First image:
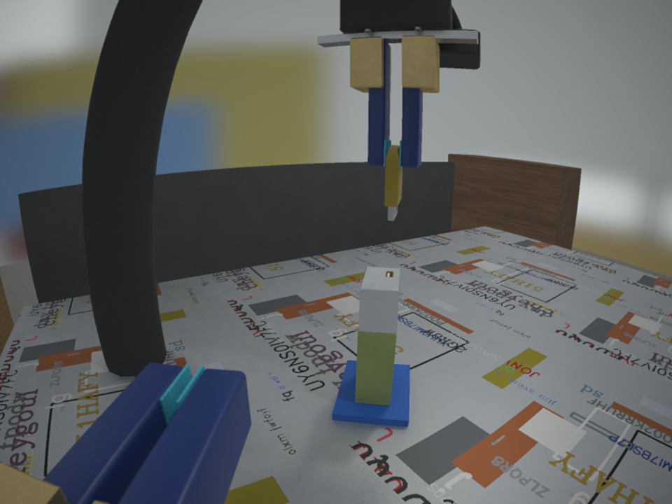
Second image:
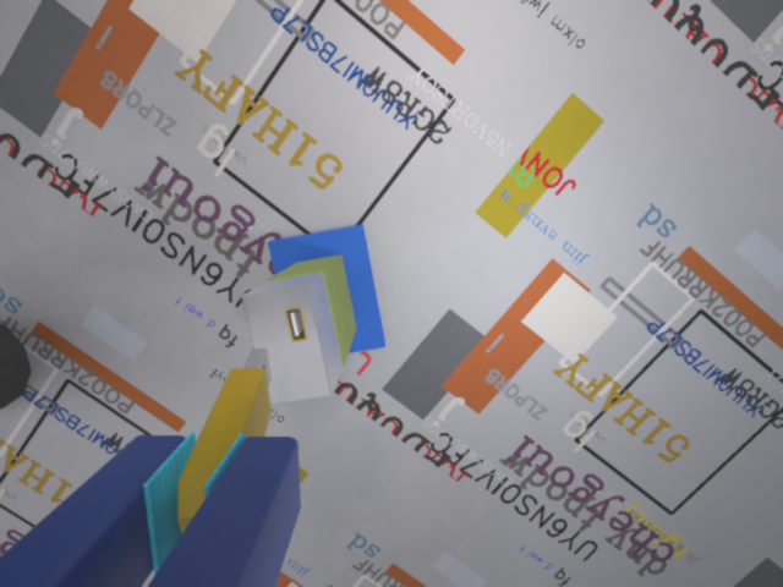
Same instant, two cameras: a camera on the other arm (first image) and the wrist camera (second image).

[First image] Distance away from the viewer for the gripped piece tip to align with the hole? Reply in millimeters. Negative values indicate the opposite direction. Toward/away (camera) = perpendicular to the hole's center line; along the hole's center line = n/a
-0.2

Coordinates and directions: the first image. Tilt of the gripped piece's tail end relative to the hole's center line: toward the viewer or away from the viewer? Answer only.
Toward

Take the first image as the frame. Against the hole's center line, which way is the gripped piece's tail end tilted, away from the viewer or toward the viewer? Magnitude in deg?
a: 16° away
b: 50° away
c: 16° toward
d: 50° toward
c

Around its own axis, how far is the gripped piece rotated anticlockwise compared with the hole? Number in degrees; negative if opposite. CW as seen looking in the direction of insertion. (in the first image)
-10
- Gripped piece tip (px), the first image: (392,217)
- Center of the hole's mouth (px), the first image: (389,274)
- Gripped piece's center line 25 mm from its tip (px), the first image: (393,185)
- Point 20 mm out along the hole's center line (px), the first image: (390,249)
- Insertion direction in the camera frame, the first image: [-0.01, 0.96, 0.29]
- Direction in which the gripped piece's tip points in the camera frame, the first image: [0.04, 0.84, 0.54]
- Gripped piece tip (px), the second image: (261,364)
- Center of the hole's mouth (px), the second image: (296,324)
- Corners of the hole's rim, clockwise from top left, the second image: (286,310), (299,308), (305,338), (293,340)
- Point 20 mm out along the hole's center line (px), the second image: (283,339)
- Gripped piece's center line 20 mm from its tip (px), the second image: (244,410)
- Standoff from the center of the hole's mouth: 44.7 mm
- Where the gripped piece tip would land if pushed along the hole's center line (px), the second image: (296,324)
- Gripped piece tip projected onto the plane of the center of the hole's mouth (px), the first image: (389,274)
